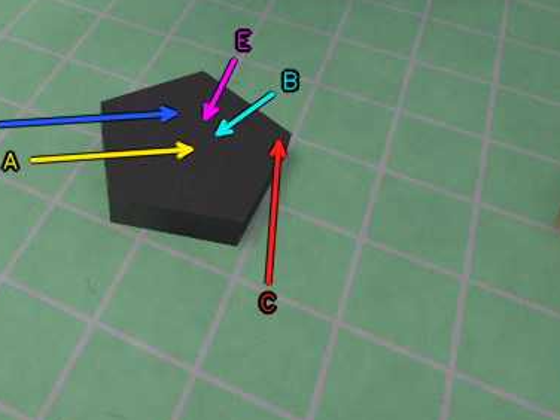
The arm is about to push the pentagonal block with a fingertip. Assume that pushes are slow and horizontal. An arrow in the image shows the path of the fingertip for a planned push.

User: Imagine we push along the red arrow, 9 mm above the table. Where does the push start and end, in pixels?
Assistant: From (268, 282) to (278, 142)

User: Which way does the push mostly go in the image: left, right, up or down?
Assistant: up

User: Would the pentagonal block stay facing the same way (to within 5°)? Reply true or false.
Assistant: false
